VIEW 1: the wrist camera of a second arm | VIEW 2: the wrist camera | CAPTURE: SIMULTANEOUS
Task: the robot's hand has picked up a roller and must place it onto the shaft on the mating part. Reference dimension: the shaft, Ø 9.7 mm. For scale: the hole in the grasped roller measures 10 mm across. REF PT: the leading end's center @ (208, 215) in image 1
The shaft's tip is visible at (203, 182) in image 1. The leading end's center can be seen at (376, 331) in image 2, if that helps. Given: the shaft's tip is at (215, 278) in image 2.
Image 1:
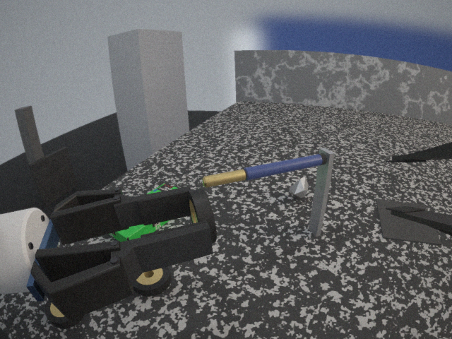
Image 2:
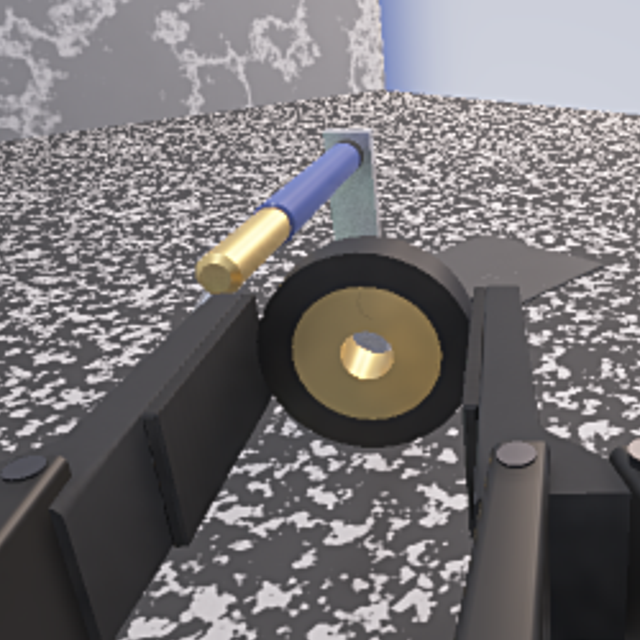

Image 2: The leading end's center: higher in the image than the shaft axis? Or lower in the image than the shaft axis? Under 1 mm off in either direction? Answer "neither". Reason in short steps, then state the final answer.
Leading end at (376, 331), shaft at (215, 278)
Gap along the axis ≈ 5.6 mm
Pushed straight on, it lands at (380, 320)
Its miss has a component of 41.7 px toward the bottom of the picture
Scale that way ≈ 4.46 px/mm
Offset = 41.7 / 4.46 = 9.3 mm
Answer: lower

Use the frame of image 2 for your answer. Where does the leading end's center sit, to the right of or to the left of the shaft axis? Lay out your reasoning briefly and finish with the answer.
Leading end at (376, 331), shaft at (215, 278)
Gap along the axis ≈ 5.6 mm
Pushed straight on, it lands at (380, 320)
Its miss has a component of 160.7 px right
Scale that way ≈ 4.78 px/mm
Offset = 160.7 / 4.78 = 33.6 mm
Answer: right

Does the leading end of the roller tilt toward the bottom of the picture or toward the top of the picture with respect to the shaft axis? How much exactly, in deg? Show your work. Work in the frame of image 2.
Leading end at (376, 331)
10 mm back along its center line: (367, 354)
If it were straight, that would be at (366, 353)
The difference has a component of 0.5 px toward the bottom of the picture
At about 4.71 px/mm, that's 0.5 / 4.71 = 0.1 mm
Its back end leans asin(0.1 / 10) = 1° that way, so its leading end points toward the top of the picture
Answer: up, 1°

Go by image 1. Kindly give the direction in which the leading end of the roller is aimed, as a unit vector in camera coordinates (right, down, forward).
[0.94, -0.19, 0.28]

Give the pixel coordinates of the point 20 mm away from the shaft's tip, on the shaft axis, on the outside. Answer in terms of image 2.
(173, 317)

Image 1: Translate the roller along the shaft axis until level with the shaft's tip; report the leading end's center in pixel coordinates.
(215, 213)
